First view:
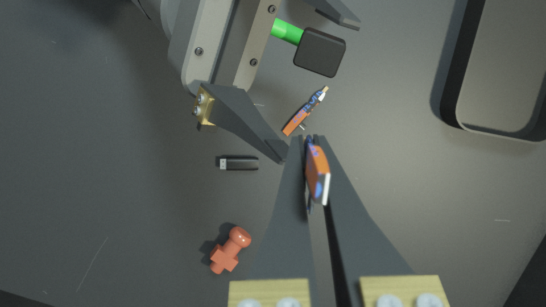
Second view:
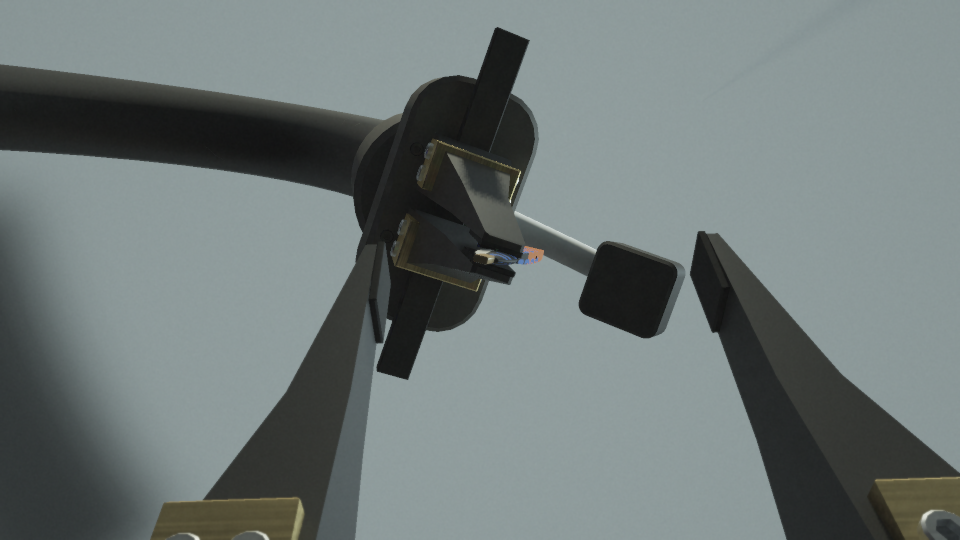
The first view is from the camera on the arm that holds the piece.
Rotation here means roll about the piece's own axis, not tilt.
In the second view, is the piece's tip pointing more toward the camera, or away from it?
Toward
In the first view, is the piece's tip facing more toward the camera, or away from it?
Away
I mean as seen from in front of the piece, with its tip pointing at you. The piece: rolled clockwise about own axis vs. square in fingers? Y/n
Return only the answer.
No
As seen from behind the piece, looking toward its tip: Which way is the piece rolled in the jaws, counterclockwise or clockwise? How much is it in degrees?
Clockwise, 8 degrees
